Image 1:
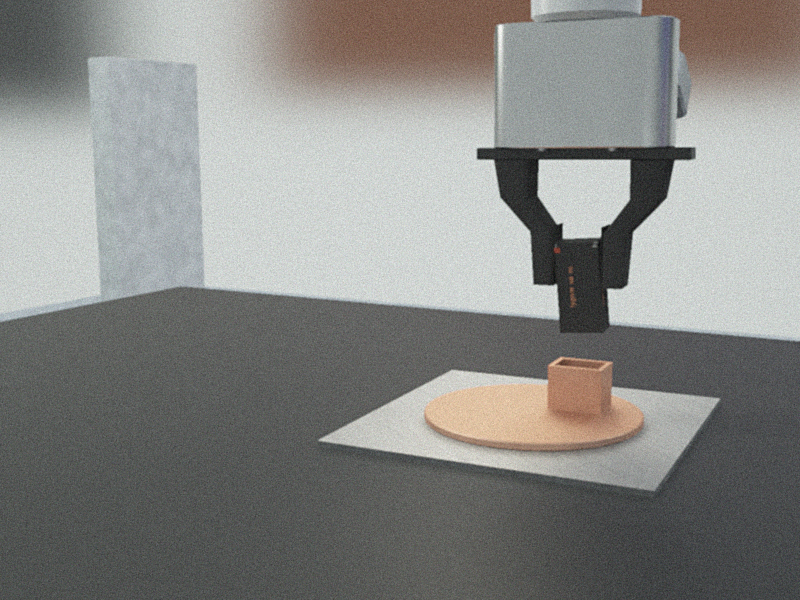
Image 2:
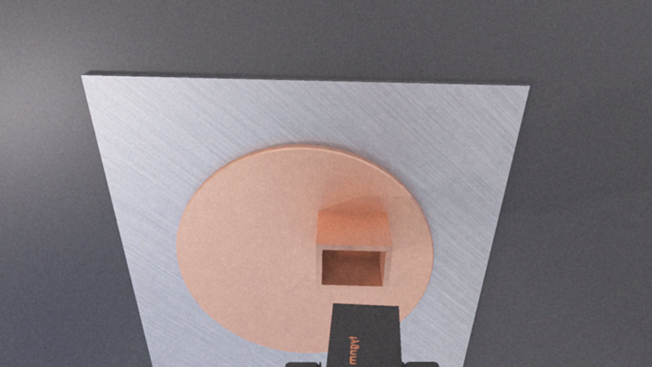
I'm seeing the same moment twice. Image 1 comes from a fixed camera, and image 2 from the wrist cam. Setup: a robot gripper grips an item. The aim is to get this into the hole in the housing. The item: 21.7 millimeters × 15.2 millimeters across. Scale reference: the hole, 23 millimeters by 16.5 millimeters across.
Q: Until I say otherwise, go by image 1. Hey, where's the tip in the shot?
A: (585, 329)

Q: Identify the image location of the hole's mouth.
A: (580, 363)

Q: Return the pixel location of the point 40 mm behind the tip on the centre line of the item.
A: (579, 250)

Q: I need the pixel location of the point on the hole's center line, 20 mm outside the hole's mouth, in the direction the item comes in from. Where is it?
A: (581, 325)

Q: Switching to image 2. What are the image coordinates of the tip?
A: (365, 320)

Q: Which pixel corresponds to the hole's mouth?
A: (353, 268)

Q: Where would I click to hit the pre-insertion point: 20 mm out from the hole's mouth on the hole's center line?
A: (354, 307)

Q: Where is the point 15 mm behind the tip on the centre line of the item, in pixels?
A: (364, 358)

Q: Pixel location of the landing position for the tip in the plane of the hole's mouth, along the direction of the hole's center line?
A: (362, 281)

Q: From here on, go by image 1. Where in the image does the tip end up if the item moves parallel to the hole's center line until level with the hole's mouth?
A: (584, 367)

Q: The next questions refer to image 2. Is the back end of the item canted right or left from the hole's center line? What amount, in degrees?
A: left, 4°

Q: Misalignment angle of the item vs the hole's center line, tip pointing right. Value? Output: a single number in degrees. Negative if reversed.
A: 4

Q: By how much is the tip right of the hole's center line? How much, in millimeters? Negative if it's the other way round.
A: 3

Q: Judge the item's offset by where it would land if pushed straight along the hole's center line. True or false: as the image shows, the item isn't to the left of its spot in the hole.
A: True

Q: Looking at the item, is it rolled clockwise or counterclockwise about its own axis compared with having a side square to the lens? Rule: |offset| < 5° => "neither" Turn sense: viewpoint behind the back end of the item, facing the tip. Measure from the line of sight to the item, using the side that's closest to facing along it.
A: neither

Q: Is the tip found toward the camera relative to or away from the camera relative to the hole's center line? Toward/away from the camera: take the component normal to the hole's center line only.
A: away

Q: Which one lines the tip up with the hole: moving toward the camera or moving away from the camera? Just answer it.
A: toward

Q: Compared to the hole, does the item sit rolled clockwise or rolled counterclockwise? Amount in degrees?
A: counterclockwise, 3°

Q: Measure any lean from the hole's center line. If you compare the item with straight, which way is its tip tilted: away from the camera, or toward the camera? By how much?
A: Toward the camera, 3 degrees

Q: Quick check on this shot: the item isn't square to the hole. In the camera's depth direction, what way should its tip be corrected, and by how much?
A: Away from the camera, 3°

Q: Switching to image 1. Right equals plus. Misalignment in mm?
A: 2 mm
